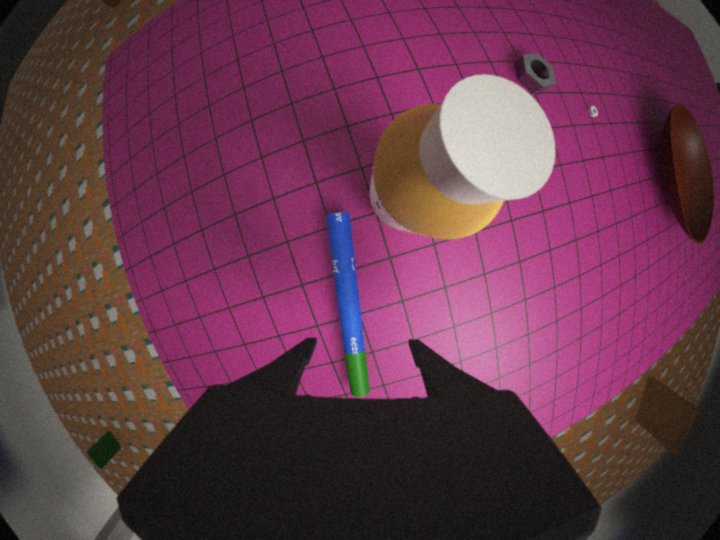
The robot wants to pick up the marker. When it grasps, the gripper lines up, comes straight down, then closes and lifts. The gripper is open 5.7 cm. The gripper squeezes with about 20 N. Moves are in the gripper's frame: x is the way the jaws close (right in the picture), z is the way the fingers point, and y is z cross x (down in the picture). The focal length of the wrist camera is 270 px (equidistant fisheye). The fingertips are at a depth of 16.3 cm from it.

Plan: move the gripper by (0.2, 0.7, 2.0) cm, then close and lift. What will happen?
The fingers miss it, and close on air.

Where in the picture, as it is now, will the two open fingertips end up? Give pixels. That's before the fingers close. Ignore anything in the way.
(325, 337) and (406, 338)

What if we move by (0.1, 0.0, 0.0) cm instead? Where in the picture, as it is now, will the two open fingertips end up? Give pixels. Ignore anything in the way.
(317, 340) and (409, 341)

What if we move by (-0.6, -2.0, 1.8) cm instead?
(312, 301) and (397, 303)

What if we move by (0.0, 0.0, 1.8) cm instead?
(321, 328) and (404, 330)

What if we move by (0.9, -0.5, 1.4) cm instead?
(333, 325) and (418, 326)

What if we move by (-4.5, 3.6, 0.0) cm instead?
(257, 381) and (336, 388)

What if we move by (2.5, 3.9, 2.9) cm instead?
(358, 370) and (430, 369)

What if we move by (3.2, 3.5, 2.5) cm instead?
(366, 369) and (440, 367)
